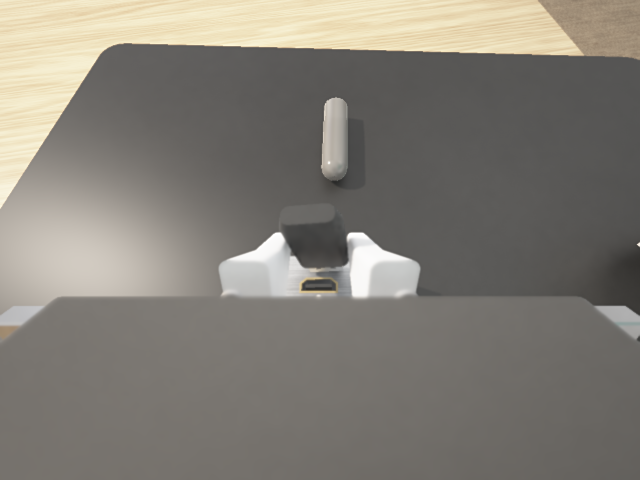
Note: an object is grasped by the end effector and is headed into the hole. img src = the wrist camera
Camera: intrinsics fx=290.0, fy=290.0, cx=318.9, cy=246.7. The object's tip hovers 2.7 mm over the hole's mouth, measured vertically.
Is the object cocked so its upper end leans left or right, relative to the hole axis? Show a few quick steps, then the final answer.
Tip at [326, 266]
30 mm back along its center line: [315, 237]
If it were straight, that would be at [326, 234]
The difference has a component of 10.5 px left
At about 3.02 px/mm, that's 10.5 / 3.02 = 3.5 mm
Its upper end leans asin(3.5 / 30) = 7° that way, so its tip points right
=> Left
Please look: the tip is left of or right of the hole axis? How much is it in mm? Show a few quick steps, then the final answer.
Tip at [326, 266], hole at [318, 285]
Gap along the axis ≈ 2.7 mm
Pushed straight in, it lands at [327, 268]
Its miss has a component of 9.5 px right
Scale that way ≈ 2.33 px/mm
Offset = 9.5 / 2.33 = 4.1 mm
=> 4.1 mm right
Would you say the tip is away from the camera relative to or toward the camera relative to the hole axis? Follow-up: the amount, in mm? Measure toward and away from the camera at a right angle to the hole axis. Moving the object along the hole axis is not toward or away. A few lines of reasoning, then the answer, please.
Tip at [326, 266], hole at [318, 285]
Gap along the axis ≈ 2.7 mm
Pushed straight in, it lands at [327, 268]
Its miss has a component of 15.9 px away from the camera
Scale that way ≈ 2.22 px/mm
Offset = 15.9 / 2.22 = 7.2 mm
=> 7.2 mm away
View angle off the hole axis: 17°
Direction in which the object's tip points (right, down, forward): [0.15, 0.38, 0.91]
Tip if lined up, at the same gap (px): [318, 283]
